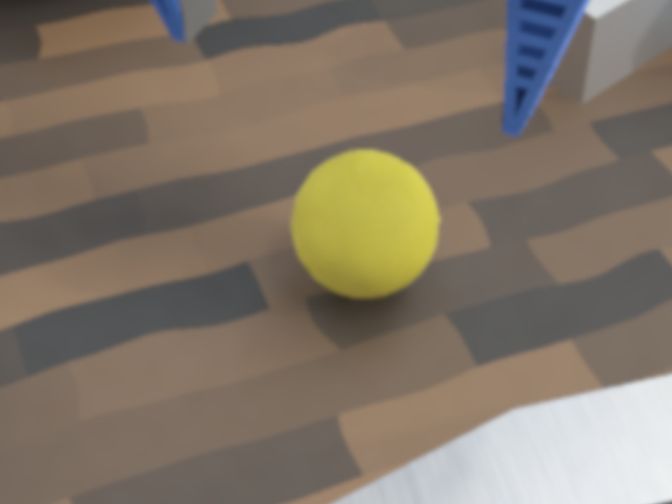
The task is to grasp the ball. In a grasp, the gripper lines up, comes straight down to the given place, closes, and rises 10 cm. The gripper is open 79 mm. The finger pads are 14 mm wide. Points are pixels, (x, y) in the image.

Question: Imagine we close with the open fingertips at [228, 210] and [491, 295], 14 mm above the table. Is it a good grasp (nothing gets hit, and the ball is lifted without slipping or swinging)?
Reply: Yes.
